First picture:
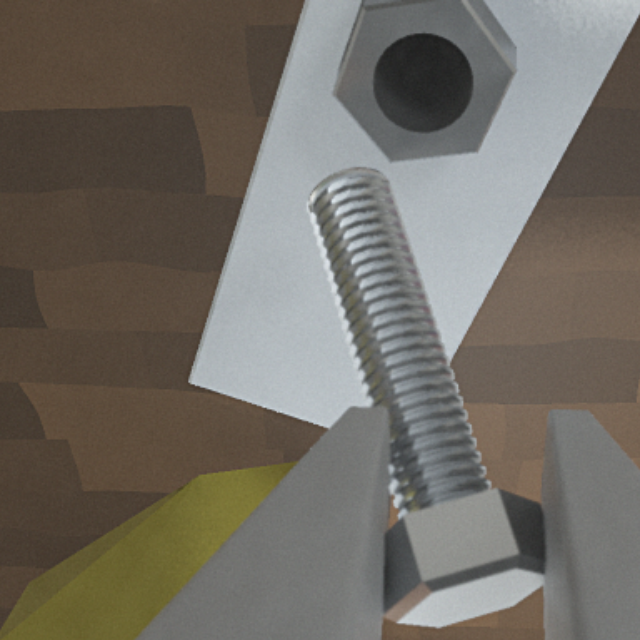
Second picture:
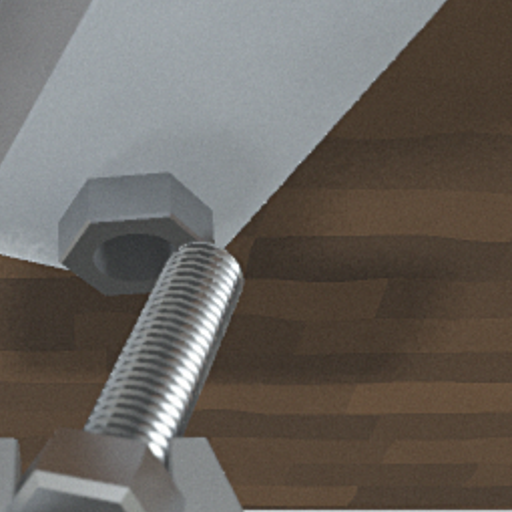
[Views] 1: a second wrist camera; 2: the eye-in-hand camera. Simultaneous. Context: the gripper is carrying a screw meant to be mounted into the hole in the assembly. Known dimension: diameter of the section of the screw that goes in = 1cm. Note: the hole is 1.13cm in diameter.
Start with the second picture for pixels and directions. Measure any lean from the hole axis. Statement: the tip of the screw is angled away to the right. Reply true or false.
true
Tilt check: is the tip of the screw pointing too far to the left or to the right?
right
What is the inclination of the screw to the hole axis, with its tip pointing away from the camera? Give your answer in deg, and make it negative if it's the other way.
25
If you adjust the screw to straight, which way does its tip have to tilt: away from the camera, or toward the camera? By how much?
Toward the camera, 25 degrees
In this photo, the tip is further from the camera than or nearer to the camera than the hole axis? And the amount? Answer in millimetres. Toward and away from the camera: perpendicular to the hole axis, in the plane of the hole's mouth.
8.2 mm nearer
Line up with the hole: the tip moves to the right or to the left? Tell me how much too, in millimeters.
8.8 mm left
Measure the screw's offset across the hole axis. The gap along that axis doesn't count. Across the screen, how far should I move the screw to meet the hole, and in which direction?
8.8 mm to the left
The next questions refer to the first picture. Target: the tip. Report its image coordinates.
(348, 195)
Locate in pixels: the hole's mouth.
(423, 84)
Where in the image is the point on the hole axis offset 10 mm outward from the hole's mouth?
(418, 126)
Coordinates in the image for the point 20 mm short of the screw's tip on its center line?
(395, 344)
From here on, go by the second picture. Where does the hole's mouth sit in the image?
(135, 258)
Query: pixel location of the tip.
(205, 274)
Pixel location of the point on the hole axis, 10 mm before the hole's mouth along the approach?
(137, 323)
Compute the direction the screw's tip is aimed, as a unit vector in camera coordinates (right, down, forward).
[0.31, -0.61, 0.73]
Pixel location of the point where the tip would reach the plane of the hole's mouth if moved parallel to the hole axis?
(202, 218)
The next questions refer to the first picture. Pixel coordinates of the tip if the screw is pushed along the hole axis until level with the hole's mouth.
(355, 158)
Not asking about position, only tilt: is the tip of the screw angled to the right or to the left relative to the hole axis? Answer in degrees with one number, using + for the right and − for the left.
-22
